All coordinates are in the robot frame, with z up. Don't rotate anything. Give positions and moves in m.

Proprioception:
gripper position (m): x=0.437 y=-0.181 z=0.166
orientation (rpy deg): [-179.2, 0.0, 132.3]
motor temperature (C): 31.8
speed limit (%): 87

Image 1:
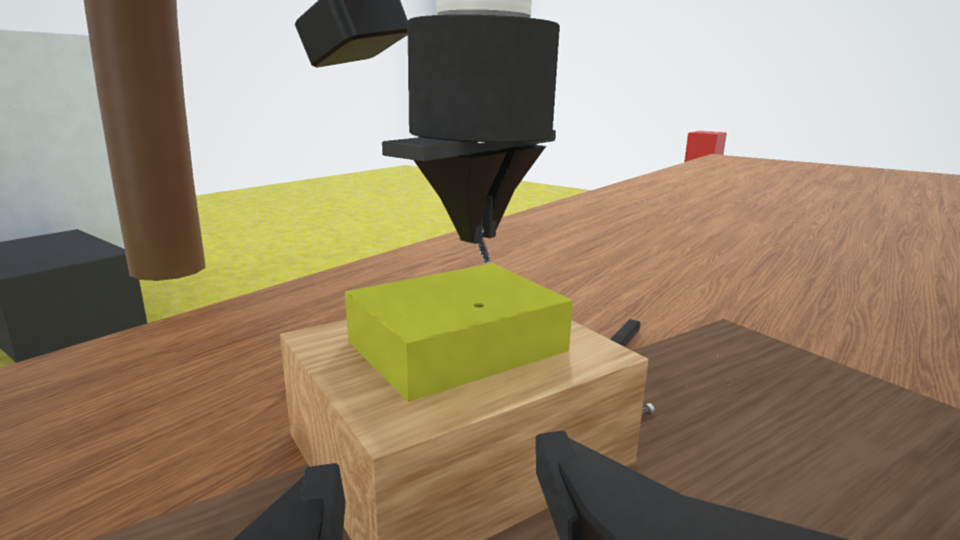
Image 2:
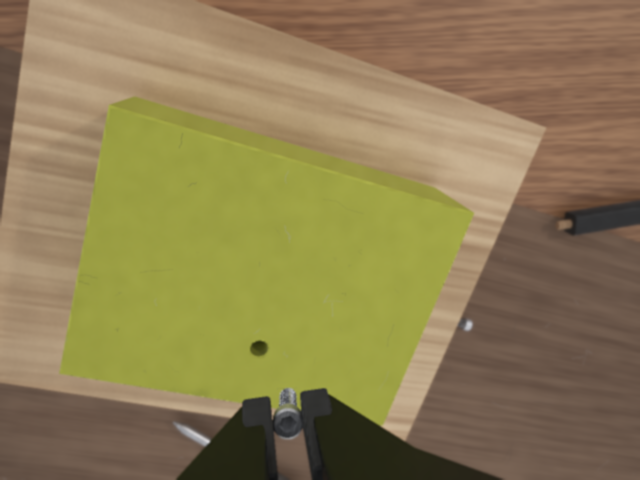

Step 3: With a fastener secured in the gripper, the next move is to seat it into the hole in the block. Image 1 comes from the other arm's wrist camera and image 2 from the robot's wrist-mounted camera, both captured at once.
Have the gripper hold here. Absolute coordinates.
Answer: x=0.437 y=-0.181 z=0.166

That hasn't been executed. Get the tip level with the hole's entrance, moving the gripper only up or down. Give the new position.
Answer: x=0.437 y=-0.181 z=0.145
